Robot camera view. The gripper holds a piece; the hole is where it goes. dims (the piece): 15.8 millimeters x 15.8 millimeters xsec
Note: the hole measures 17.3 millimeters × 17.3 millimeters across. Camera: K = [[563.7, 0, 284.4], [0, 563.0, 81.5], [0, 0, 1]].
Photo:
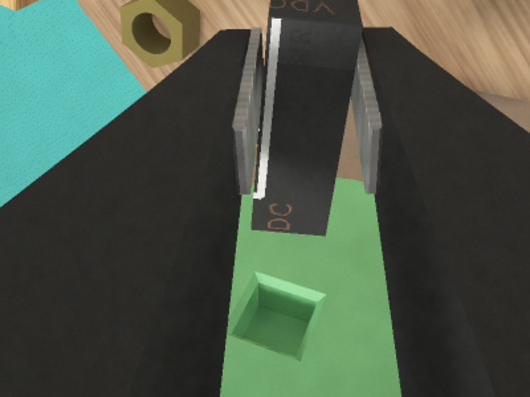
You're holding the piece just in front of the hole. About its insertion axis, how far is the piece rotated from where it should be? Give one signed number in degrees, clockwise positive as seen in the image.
-19.2°
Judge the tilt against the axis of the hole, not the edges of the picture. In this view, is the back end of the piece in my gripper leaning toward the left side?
No
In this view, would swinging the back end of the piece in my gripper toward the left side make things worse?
No
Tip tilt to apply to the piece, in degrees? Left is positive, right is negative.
-3.6°
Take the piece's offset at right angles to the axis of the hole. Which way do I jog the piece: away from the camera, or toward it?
away
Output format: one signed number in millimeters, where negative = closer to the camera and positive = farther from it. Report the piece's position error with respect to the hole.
-1.9
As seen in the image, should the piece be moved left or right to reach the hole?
Left
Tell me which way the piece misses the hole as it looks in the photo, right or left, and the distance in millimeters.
Right, 2.2 millimeters
